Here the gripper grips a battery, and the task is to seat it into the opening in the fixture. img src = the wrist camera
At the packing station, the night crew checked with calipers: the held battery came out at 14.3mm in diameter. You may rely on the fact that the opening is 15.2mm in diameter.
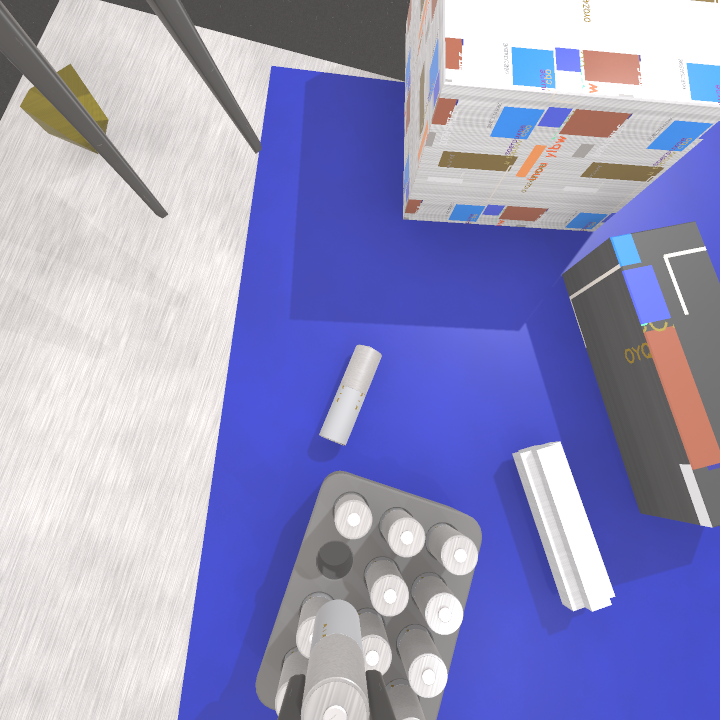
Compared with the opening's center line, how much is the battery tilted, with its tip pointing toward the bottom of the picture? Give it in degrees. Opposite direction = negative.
0
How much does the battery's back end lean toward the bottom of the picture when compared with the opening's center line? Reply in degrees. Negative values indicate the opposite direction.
0
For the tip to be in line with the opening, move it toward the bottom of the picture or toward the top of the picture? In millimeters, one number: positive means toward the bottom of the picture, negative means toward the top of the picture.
-8
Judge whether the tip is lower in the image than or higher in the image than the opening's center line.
Lower
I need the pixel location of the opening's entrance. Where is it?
[335, 560]
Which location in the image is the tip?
[337, 623]
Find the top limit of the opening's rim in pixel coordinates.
[335, 541]
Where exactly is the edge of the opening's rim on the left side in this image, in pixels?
[317, 560]
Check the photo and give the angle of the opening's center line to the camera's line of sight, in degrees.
13 degrees
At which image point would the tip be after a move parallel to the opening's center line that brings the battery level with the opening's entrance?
[336, 581]
